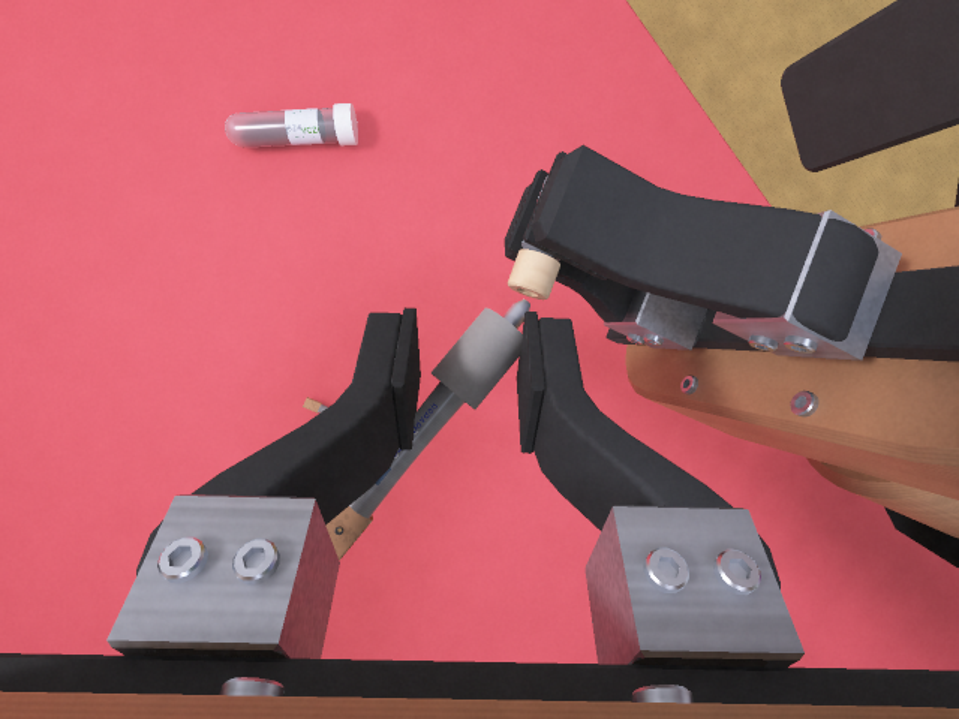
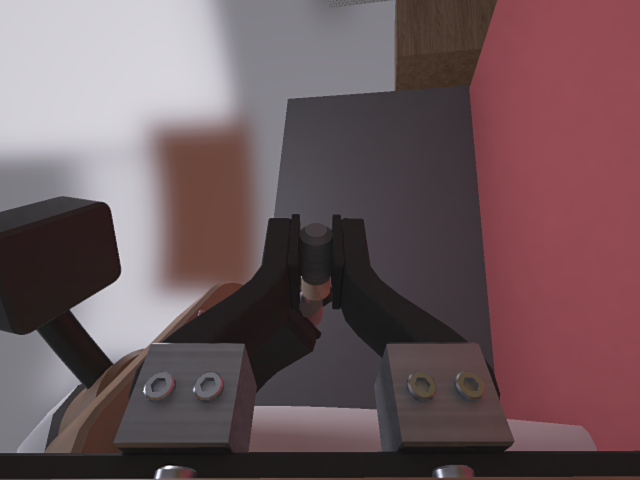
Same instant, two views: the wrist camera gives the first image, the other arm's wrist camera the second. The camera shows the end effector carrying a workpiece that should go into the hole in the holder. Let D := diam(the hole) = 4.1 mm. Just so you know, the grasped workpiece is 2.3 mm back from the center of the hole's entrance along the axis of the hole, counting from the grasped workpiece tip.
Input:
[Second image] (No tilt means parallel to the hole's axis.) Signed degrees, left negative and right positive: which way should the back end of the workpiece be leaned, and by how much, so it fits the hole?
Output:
-2°
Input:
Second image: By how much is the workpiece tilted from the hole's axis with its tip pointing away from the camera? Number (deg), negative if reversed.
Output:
-20
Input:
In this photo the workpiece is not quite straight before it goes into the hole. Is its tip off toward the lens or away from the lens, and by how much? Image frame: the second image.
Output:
Toward the lens, 20°
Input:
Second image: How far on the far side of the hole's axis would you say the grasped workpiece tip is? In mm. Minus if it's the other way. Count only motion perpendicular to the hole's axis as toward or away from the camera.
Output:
0
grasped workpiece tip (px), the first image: (527, 302)
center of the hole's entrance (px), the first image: (527, 292)
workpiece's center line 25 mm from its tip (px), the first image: (442, 404)
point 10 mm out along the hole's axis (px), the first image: (509, 340)
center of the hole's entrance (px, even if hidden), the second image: (315, 290)
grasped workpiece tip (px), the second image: (304, 293)
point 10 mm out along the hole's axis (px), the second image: (315, 309)
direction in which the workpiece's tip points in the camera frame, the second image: [-0.01, -0.47, -0.88]
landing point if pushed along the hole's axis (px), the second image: (304, 289)
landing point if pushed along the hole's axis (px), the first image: (531, 290)
